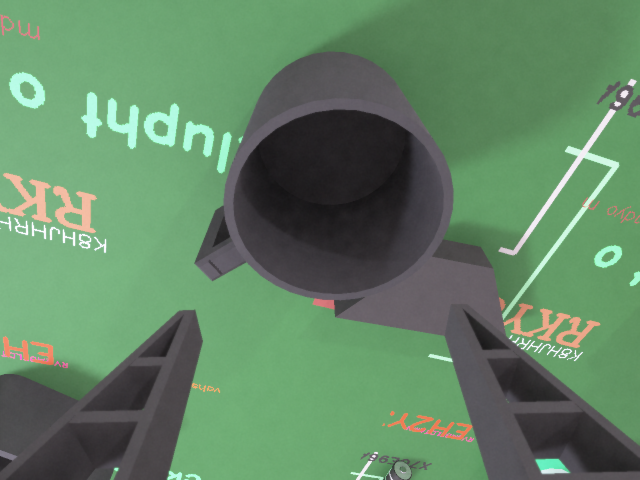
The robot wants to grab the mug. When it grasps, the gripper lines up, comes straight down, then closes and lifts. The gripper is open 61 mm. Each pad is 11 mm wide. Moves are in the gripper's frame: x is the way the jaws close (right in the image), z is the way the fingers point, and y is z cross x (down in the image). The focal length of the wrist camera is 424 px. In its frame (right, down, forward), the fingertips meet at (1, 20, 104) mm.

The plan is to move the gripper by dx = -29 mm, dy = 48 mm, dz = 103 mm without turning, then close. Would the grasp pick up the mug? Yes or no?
No

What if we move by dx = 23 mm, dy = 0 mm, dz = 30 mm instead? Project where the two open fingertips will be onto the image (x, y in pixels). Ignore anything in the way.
(296, 254) and (497, 249)

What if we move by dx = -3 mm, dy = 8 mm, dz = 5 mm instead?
(196, 333) and (425, 328)

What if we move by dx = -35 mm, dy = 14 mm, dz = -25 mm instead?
(19, 462) and (303, 456)

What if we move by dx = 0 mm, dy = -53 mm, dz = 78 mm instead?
(224, 40) and (409, 36)
